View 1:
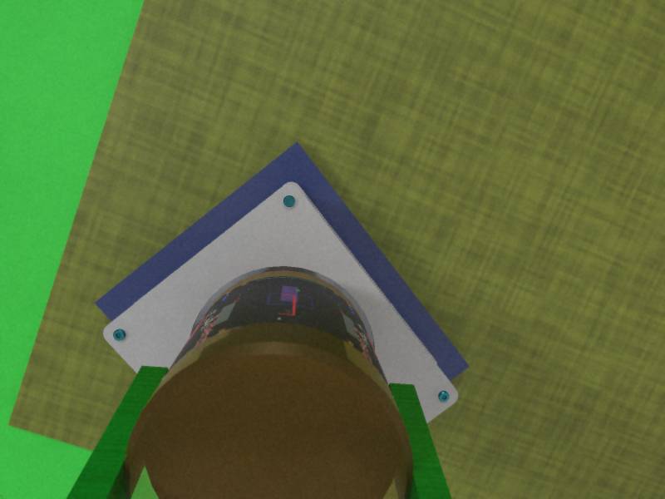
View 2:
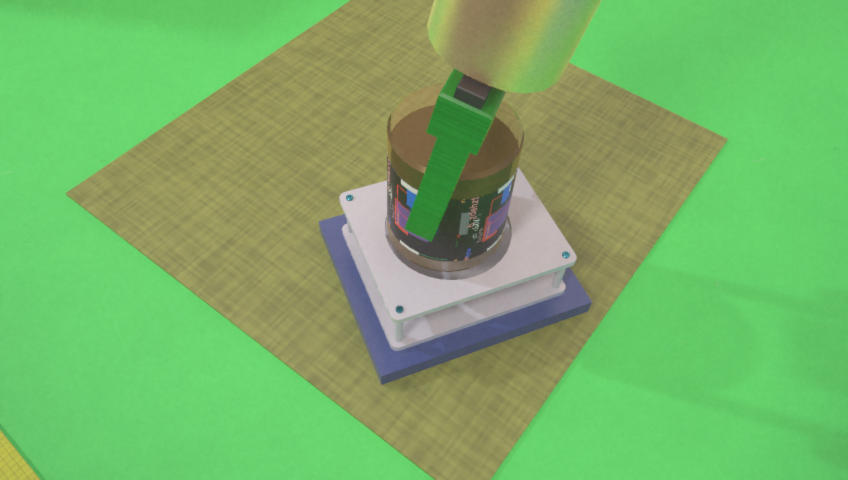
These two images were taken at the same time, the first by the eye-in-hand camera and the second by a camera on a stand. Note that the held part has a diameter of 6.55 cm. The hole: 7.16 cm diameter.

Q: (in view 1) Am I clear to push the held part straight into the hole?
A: Yes. It's lined up and straight, so push it straight in.
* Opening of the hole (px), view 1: (282, 357)
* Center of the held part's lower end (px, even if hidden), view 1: (283, 353)
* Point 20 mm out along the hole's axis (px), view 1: (280, 380)
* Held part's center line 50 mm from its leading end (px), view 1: (276, 421)
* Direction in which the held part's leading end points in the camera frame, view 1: [-0.07, -0.17, 0.98]
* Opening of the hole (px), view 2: (448, 227)
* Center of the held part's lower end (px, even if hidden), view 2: (445, 225)
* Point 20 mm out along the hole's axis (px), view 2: (451, 204)
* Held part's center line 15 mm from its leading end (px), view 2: (447, 208)
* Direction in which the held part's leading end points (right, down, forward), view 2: [-0.05, 0.60, 0.80]
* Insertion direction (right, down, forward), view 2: [-0.05, 0.60, 0.80]
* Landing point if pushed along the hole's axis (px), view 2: (445, 226)
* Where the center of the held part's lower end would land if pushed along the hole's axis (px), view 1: (283, 352)
